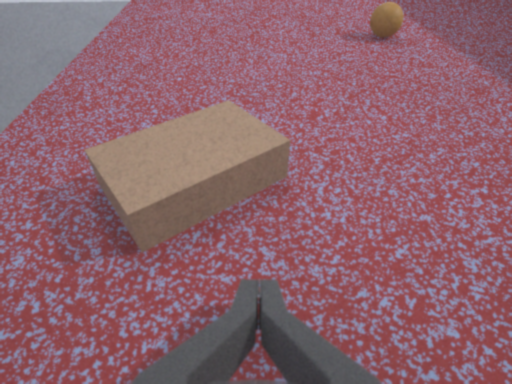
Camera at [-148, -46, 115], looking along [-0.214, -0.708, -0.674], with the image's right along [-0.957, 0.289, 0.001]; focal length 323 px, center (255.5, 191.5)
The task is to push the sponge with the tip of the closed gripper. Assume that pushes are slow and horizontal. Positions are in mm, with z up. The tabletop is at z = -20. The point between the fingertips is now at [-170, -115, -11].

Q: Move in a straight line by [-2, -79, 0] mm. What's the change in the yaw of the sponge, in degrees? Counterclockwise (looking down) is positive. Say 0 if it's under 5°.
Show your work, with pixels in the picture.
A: The push goes from [258, 294] to [223, 180].
In the picture, it goes mostly up.
The center of mass is at [192, 164]. Projected to the push's height, it's at [193, 170].
The push's line passes right of the center of mass.
Pushing up, right of the center of mass, turns it counterclockwise.
Answer: 11
